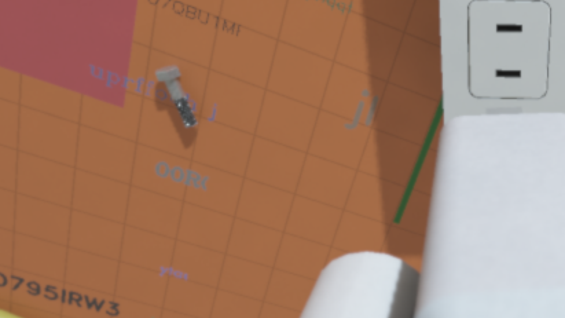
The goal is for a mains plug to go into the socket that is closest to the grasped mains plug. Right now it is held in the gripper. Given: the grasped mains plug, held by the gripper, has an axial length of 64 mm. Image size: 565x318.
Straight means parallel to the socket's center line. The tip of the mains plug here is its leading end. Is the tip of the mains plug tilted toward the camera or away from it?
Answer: away
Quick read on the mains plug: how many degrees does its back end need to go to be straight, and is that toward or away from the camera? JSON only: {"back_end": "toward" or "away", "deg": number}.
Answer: {"back_end": "away", "deg": 3}
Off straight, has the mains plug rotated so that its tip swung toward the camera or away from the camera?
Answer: Away from the camera
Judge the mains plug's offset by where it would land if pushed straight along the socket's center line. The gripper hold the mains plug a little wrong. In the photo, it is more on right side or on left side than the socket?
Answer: Left side
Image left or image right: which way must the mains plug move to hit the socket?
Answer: Image right
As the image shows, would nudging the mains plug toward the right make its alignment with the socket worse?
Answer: No
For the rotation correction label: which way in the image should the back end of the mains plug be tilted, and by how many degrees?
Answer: Left, 3°
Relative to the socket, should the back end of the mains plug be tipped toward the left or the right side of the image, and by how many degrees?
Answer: Toward the left side, 3 degrees
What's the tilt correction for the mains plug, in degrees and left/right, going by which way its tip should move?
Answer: 3° right
